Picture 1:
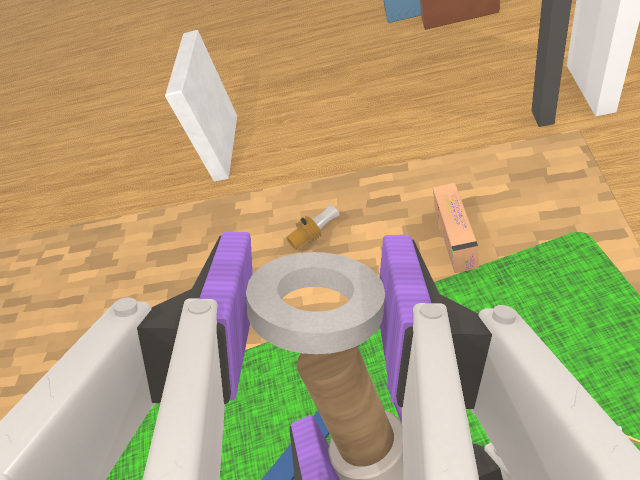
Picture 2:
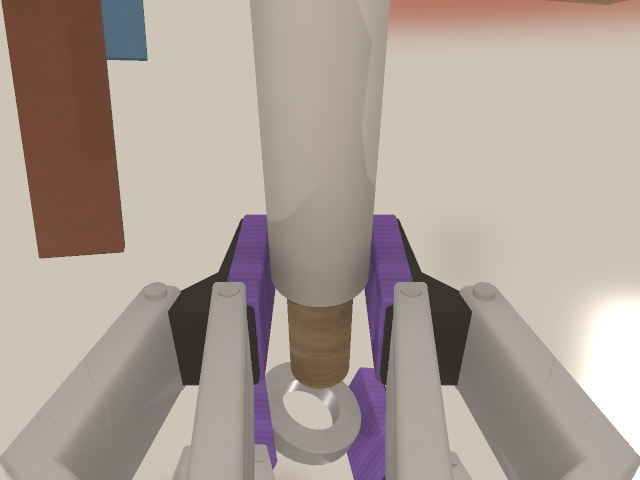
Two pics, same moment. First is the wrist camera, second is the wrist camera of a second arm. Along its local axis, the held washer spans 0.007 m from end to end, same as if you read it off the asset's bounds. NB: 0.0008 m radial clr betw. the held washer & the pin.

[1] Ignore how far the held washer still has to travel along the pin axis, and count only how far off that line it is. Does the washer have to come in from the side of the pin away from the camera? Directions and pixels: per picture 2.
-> No

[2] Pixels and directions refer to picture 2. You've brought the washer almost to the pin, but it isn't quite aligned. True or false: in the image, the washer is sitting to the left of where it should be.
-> True

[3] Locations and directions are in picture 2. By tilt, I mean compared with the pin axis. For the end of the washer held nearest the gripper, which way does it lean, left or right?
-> left

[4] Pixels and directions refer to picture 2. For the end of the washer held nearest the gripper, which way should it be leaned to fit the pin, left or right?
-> right

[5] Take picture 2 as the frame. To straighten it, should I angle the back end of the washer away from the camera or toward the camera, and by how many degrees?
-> Away from the camera, 5 degrees
